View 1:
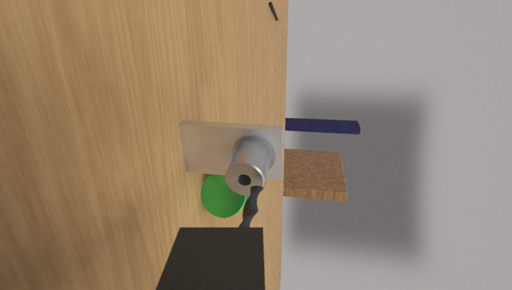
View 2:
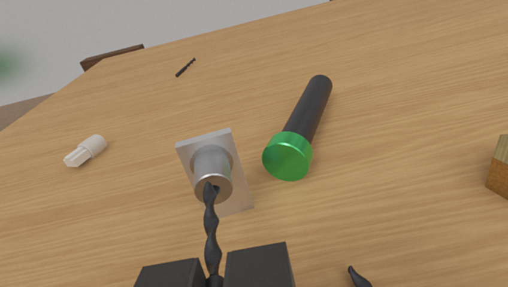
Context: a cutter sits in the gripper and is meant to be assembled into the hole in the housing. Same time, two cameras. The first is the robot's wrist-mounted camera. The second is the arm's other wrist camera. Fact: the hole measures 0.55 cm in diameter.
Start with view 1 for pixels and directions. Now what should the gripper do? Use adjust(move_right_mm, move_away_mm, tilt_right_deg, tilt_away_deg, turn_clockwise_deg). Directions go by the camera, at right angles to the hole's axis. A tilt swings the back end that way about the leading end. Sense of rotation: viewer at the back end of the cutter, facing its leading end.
adjust(-5.5, 1.8, 0, 0, 0)

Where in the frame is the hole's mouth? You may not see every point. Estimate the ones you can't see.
[244, 180]

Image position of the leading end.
[257, 188]

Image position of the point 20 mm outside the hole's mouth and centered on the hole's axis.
[231, 215]

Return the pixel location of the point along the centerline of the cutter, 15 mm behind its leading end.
[248, 215]

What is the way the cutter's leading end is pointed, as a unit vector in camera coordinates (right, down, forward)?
[0.18, -0.48, 0.86]

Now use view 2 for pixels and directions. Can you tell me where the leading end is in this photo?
[209, 186]

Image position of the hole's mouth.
[213, 190]

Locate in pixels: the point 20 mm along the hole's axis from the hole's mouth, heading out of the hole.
[216, 227]

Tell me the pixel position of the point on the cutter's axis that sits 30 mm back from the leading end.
[213, 251]

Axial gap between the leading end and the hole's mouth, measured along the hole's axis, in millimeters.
4 mm

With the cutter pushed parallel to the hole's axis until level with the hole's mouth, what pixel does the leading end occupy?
[209, 179]

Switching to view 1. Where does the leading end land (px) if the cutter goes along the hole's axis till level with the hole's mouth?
[259, 181]
